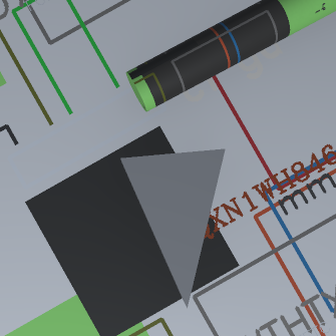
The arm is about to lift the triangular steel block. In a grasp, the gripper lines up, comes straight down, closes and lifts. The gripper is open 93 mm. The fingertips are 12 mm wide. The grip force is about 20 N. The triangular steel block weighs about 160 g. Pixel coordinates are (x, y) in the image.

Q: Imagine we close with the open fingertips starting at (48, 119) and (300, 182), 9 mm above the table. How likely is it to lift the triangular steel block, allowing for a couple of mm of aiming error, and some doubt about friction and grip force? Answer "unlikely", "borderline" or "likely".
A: borderline
